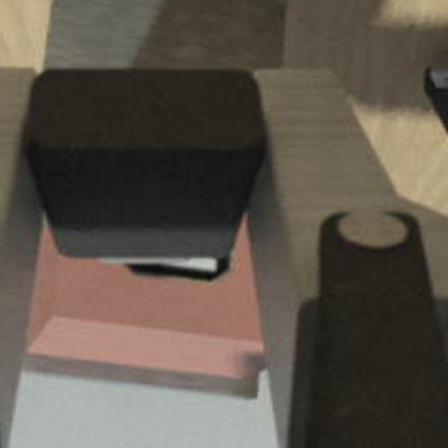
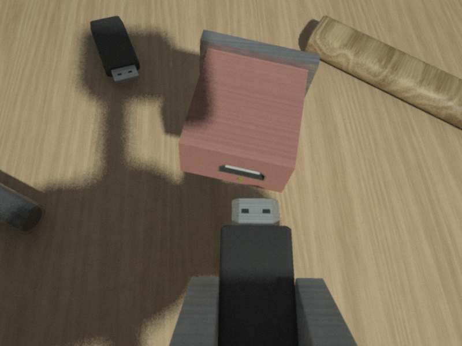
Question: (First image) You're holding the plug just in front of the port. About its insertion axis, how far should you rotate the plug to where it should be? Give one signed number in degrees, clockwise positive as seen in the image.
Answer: +5°

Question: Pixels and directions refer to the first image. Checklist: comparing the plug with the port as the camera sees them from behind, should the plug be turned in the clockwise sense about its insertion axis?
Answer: Yes

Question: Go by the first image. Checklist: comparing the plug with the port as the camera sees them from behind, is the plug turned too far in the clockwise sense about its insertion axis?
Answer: No

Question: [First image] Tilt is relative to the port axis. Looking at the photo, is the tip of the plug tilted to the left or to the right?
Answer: To the right.

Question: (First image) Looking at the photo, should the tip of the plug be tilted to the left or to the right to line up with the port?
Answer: To the left.

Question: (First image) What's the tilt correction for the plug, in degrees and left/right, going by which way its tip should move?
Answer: 11° left

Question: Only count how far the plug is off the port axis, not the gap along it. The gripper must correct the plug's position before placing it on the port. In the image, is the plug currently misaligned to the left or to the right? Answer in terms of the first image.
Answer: To the left
